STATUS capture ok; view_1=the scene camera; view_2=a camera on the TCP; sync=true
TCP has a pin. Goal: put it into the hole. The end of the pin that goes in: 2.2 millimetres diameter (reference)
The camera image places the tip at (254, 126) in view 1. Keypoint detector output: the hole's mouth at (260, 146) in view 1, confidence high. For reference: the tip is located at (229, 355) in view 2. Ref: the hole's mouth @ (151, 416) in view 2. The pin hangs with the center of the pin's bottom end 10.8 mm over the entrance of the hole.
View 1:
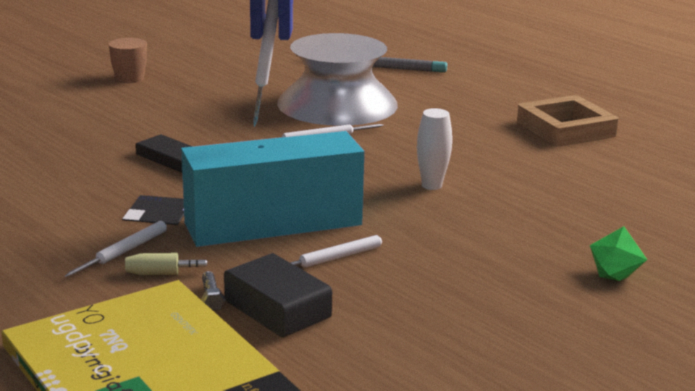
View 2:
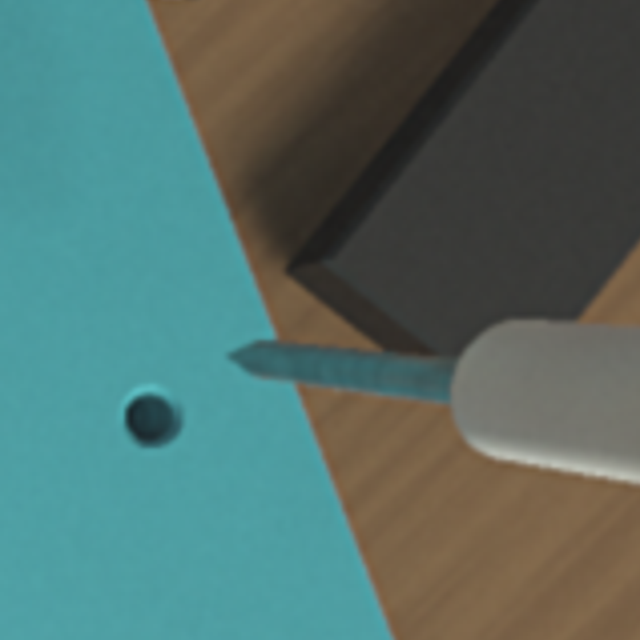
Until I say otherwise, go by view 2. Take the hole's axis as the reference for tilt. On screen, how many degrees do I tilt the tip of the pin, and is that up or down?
9.5°, down
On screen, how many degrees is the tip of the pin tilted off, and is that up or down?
9.5°, up
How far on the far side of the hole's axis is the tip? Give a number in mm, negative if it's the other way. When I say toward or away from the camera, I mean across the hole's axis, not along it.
1
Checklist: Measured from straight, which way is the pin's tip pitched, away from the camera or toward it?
The tip is pitched 4.7° toward the camera.
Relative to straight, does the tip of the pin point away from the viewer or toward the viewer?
toward
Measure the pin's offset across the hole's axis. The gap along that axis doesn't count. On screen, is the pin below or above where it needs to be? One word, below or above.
above
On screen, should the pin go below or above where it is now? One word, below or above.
below
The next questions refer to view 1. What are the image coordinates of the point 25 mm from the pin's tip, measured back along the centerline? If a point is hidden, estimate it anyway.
(261, 79)
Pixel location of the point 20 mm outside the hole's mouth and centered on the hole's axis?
(260, 109)
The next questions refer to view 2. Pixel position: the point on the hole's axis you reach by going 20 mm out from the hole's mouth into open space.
(306, 397)
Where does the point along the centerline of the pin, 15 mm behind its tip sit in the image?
(397, 375)
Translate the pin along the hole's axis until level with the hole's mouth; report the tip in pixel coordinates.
(153, 369)
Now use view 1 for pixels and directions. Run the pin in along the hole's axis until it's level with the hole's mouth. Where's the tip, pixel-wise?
(254, 146)
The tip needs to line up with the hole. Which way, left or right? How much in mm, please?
3 mm right
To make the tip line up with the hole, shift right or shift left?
right
